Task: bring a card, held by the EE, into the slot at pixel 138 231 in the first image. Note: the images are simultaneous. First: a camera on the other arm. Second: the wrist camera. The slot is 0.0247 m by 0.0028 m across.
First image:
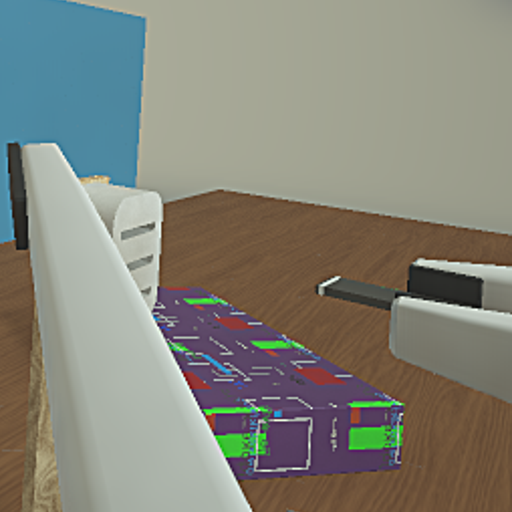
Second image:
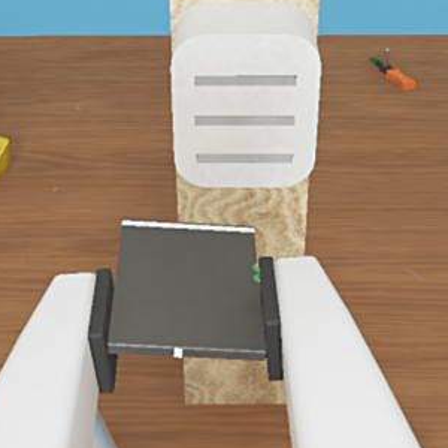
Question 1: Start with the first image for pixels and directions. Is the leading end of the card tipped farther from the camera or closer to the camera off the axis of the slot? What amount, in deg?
Closer, 2 degrees
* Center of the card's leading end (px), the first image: (324, 284)
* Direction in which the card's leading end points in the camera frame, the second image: [-0.02, -0.53, 0.85]
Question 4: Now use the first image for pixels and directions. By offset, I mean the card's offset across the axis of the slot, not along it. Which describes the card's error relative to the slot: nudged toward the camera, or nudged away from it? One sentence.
It's nudged toward the camera.
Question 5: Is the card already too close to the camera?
Yes
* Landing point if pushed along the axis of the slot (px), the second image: (197, 85)
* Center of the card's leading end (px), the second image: (188, 226)
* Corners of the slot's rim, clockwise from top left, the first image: (121, 231), (155, 222), (154, 230), (120, 240)
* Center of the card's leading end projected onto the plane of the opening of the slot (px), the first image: (121, 239)
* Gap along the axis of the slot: 58.4 mm
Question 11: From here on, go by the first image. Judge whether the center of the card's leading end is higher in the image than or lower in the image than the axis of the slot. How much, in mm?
Lower, 3.7 mm
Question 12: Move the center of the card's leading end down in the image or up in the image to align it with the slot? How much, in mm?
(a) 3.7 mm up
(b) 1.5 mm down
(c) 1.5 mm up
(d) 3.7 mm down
a
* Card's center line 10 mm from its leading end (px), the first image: (367, 293)
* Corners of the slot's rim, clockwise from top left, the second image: (194, 75), (296, 75), (296, 85), (194, 86)
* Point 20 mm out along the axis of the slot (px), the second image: (247, 120)
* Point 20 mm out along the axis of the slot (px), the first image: (198, 243)
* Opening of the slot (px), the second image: (245, 80)
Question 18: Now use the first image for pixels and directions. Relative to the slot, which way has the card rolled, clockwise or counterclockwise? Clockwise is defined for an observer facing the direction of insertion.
Clockwise
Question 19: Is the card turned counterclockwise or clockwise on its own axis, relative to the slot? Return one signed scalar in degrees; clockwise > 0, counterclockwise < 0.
5
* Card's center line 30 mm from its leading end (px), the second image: (187, 343)
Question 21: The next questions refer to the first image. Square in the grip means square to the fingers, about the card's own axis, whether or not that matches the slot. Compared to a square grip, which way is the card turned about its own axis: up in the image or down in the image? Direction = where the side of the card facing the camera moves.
Up
